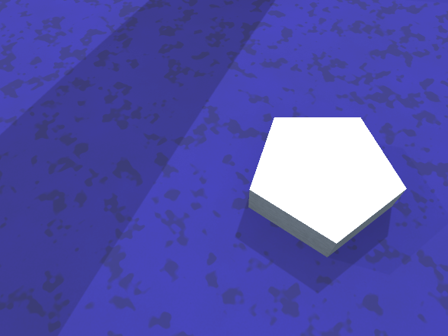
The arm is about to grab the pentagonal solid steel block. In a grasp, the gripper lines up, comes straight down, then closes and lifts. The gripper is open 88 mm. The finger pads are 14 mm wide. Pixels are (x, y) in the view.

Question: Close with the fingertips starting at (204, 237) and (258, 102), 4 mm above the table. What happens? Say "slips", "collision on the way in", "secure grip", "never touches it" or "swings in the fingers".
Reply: never touches it
